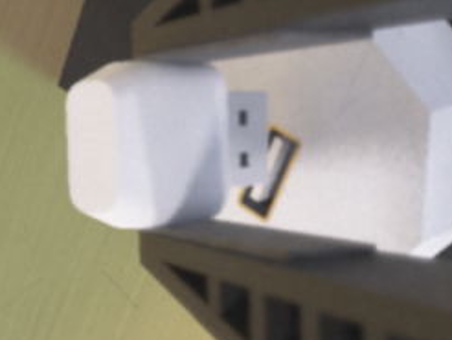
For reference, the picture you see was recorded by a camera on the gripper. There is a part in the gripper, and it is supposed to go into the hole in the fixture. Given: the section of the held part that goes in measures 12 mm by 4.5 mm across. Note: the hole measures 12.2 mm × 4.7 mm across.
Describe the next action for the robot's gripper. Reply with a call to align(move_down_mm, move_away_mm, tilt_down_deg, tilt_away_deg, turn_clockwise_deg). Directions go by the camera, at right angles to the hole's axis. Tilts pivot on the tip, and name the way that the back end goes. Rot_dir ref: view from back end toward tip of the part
align(5.1, 3.9, 6, 0, 31)
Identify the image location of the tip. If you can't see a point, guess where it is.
[254, 137]
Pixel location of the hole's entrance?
[268, 173]
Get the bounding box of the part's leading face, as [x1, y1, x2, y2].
[238, 90, 270, 183]
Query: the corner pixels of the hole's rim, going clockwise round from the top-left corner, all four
[271, 126], [298, 143], [265, 219], [239, 202]
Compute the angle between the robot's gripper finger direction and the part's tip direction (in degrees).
61
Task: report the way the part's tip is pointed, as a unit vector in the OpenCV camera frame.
[0.68, -0.08, 0.73]
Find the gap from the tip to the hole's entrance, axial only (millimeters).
6.7
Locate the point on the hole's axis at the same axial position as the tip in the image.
[241, 181]
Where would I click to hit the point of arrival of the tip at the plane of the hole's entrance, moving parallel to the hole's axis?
[281, 130]
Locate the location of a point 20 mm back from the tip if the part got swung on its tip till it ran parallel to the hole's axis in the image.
[161, 161]
